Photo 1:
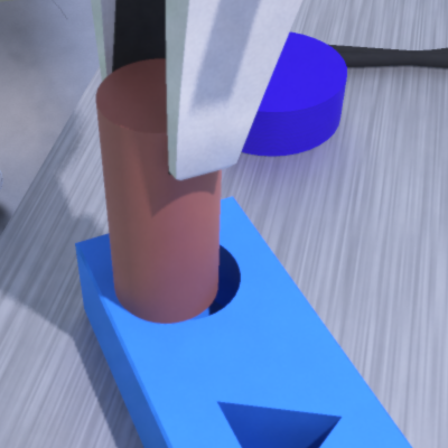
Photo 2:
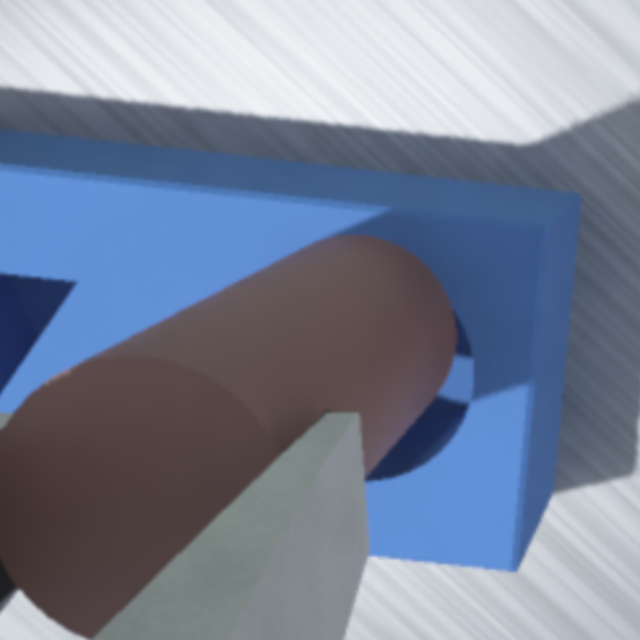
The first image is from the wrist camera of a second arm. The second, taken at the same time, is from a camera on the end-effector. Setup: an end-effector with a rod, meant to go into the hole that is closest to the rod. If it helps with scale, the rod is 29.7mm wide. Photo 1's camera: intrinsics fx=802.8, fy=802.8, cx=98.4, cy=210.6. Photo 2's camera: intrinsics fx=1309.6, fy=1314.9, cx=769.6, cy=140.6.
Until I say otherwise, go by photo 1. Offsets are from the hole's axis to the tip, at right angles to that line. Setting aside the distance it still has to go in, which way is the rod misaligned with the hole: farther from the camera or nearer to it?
Nearer
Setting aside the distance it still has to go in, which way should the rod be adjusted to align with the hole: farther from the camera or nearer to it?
Farther
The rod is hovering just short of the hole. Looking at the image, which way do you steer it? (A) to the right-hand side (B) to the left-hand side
A
